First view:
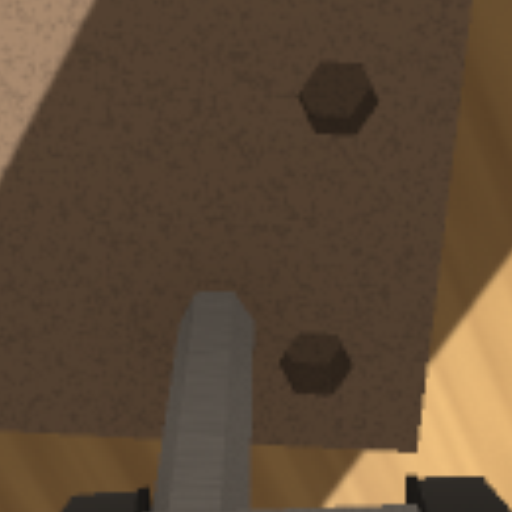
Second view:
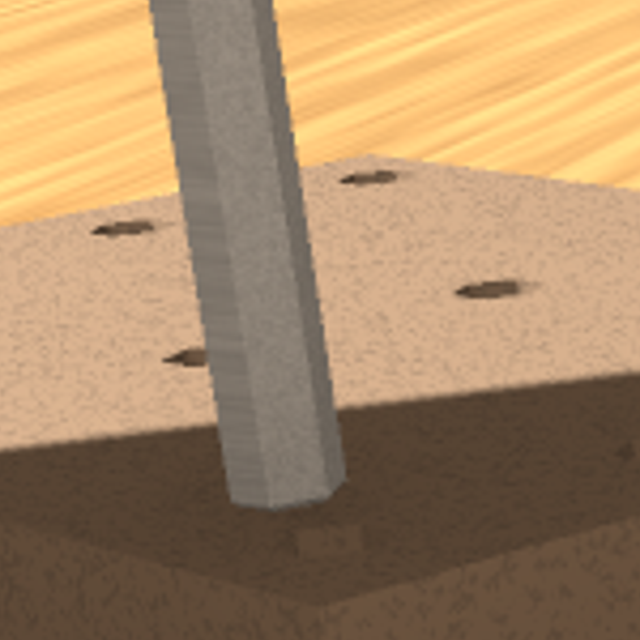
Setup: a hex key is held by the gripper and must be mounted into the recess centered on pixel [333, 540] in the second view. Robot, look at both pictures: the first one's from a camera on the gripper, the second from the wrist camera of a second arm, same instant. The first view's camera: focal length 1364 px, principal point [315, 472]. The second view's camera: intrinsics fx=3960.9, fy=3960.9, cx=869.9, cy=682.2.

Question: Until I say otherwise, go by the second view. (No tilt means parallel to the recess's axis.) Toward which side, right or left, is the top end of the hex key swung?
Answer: left
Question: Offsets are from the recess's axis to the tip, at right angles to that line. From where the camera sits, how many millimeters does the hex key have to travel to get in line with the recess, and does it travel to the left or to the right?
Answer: 2.8 mm, to the right
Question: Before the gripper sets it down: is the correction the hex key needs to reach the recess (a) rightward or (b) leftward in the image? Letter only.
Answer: a
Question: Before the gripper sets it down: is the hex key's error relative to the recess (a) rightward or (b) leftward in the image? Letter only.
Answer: b
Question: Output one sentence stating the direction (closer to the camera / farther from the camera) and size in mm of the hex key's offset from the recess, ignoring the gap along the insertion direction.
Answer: The hex key is 13.0 mm farther from the camera.
